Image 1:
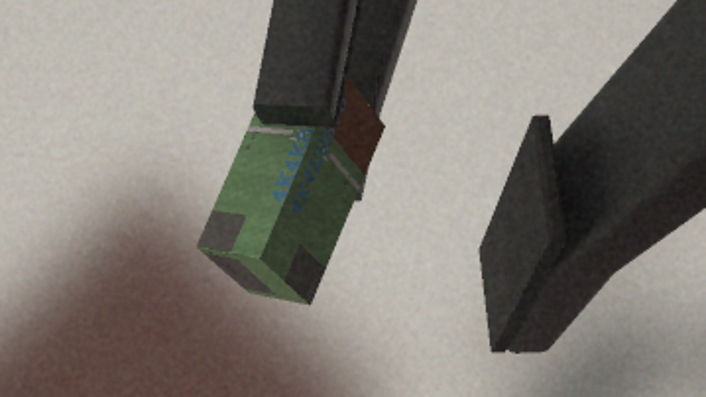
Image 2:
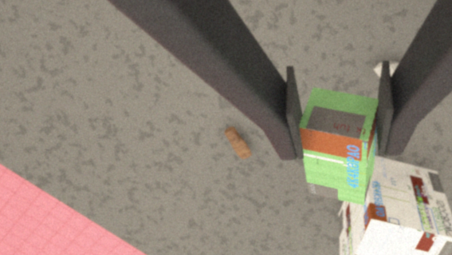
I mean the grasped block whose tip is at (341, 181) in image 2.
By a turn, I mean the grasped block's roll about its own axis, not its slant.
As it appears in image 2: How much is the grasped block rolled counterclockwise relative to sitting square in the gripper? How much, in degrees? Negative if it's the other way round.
-17
